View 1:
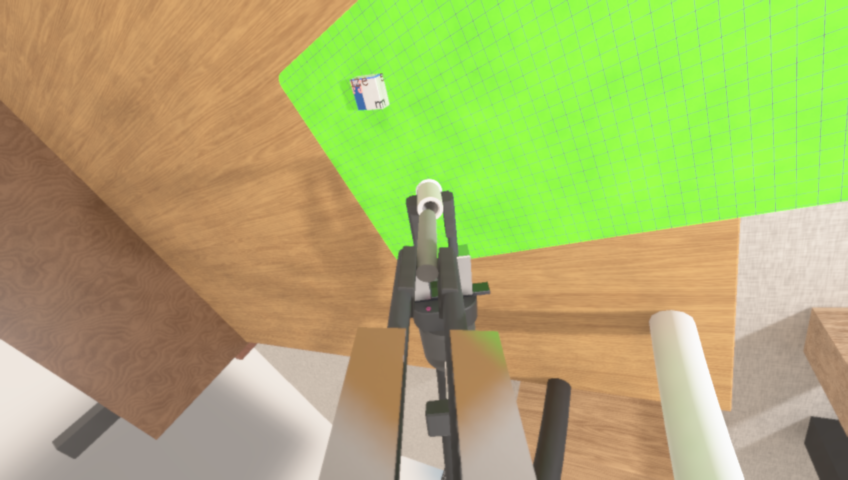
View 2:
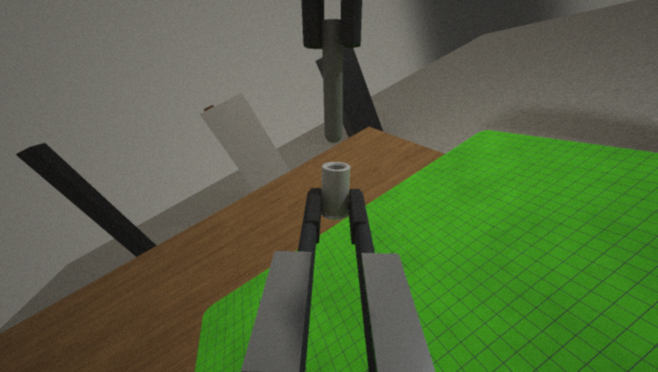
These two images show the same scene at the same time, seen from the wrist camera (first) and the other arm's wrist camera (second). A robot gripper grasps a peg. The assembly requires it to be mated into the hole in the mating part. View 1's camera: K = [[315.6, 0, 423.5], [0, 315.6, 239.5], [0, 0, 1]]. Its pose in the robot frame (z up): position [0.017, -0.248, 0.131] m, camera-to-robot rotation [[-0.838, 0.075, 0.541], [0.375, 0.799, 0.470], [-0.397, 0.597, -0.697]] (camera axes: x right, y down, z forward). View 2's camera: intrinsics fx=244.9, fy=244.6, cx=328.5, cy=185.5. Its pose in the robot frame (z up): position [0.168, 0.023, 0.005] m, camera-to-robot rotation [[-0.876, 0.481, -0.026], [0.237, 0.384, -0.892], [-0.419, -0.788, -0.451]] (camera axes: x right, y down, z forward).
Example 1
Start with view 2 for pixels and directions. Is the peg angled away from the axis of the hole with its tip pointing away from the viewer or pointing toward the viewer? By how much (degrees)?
Away, 1°
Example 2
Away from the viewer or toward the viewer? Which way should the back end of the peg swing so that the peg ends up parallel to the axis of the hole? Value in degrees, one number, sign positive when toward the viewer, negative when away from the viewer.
-1
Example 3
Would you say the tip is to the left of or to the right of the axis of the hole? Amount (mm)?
Left, 2 mm
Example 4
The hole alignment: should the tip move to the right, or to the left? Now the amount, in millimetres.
Right, 2 mm
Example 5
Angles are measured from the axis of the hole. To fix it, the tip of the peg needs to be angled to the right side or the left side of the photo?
It needs to be angled to the left side.
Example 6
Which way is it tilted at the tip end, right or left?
right
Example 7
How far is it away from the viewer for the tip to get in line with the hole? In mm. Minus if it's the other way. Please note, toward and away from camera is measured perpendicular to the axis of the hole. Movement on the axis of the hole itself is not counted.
-4
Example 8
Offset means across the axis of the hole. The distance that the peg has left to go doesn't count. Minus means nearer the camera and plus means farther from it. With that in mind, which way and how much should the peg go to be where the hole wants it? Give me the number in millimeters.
-4 mm
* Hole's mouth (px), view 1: [430, 209]
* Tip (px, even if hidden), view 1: [427, 214]
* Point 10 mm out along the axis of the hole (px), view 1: [430, 214]
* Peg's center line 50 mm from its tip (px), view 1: [427, 249]
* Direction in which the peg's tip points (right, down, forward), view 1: [0.01, -0.52, 0.85]
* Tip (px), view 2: [333, 142]
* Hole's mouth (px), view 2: [336, 166]
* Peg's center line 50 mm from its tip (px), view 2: [332, 66]
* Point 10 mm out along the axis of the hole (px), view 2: [336, 152]
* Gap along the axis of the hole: 17 mm
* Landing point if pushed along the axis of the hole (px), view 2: [333, 164]
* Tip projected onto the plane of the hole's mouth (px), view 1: [427, 205]
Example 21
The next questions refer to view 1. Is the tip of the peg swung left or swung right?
It's swung right.
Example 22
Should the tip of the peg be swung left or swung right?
It should be swung left.
